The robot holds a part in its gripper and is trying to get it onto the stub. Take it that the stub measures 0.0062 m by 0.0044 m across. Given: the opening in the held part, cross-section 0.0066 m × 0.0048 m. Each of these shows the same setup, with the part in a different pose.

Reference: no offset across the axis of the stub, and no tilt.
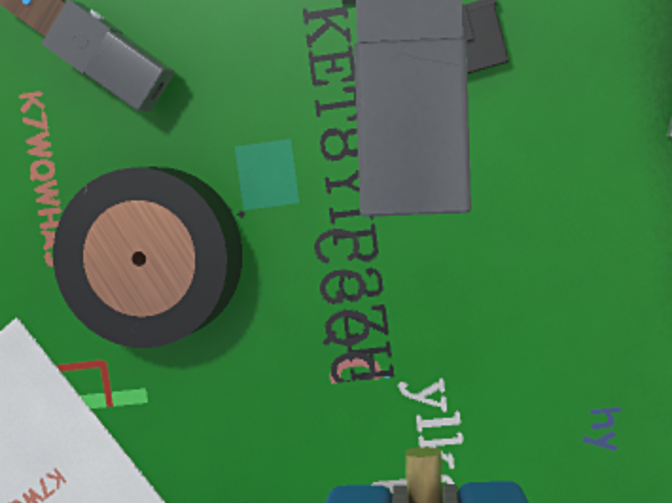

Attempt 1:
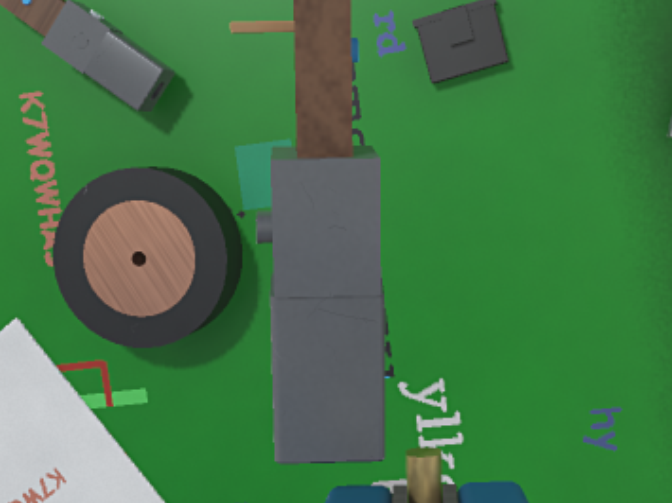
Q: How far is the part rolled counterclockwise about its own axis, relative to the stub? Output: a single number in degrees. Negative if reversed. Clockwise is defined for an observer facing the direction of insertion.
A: 5
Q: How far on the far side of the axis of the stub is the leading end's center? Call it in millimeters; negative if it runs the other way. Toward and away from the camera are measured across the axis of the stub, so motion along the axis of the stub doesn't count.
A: -4.0
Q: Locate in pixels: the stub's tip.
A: (423, 452)
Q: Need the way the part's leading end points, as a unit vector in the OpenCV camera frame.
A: [0.01, 0.97, 0.25]

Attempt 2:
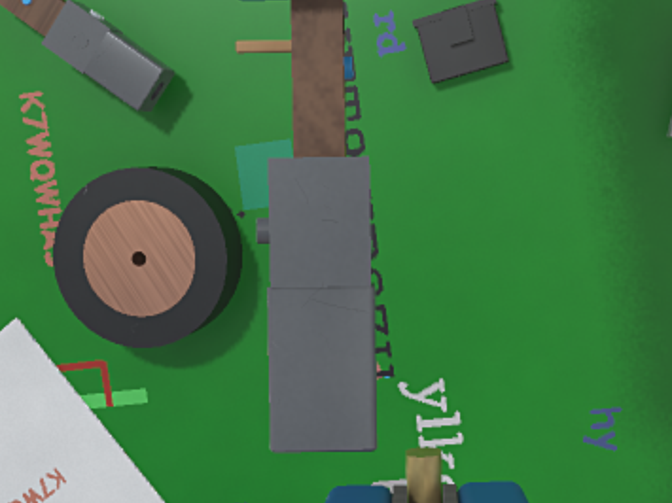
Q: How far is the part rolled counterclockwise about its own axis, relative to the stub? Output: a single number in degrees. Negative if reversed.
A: 2
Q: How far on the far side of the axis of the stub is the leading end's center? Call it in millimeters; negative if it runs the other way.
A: 1.5
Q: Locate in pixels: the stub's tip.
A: (423, 452)
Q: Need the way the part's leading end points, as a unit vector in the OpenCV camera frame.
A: [0.01, 1.00, 0.08]

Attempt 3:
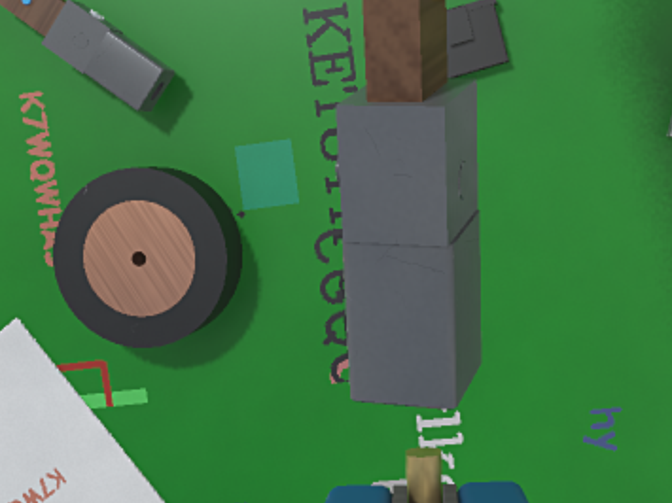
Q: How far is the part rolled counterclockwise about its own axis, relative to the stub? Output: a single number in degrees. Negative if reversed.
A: -15
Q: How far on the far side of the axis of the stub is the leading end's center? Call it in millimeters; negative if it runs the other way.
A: -3.3
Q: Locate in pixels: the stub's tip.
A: (423, 452)
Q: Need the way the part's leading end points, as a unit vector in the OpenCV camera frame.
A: [0.05, 0.92, 0.38]
